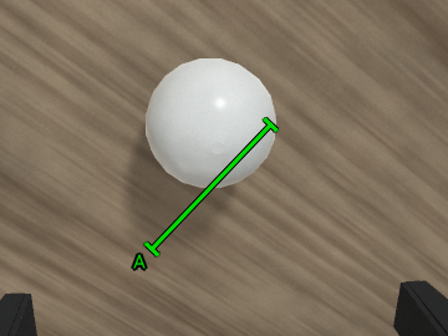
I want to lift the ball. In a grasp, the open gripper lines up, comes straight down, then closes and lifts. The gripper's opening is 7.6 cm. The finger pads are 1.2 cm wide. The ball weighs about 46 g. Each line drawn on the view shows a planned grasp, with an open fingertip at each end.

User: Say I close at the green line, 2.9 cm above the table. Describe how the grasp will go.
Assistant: A finger hits the ball on the way in.
